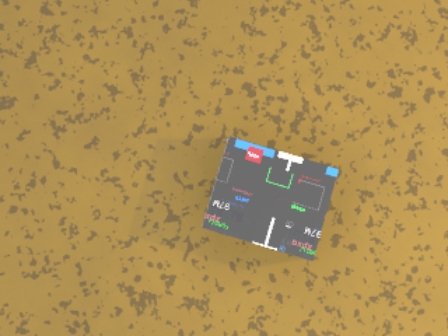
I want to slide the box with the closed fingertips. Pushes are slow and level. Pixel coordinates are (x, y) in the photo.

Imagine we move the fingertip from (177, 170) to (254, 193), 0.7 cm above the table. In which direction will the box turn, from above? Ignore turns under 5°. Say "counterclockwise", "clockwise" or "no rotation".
no rotation
